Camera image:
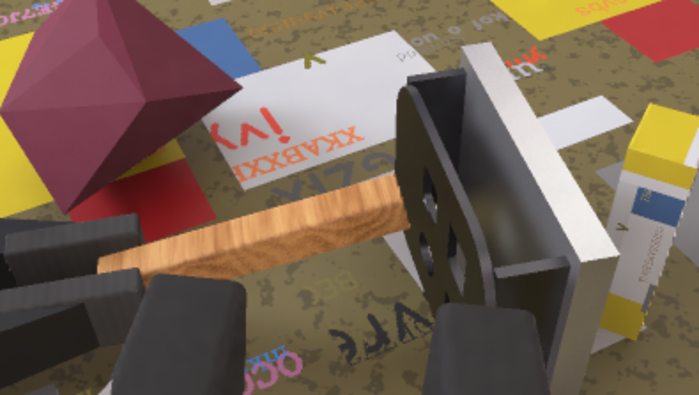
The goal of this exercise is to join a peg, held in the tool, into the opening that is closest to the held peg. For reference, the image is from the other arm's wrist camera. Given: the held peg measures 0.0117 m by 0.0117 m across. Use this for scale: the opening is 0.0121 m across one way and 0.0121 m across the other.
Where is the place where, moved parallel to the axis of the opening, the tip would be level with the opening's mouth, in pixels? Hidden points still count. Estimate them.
(429, 196)

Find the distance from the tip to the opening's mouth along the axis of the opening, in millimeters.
7.3 mm

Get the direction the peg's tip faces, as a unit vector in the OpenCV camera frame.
[0.96, -0.27, -0.07]

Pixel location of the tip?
(402, 200)

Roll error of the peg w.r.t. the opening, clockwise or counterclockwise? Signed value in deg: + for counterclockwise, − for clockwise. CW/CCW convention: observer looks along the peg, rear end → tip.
+2.4

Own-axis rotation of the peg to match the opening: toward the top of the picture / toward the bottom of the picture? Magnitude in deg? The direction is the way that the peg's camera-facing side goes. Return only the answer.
Down, 2.4 degrees

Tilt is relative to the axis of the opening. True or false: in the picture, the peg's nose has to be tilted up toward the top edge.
False

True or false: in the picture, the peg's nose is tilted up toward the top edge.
True

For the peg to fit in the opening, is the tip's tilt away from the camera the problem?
No

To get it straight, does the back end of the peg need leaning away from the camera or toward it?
Toward the camera

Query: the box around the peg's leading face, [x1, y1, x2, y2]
[394, 173, 410, 228]

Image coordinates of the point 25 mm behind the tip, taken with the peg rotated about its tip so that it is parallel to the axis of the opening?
(309, 216)

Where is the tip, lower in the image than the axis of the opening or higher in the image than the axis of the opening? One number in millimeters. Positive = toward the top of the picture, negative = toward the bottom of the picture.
-0.1
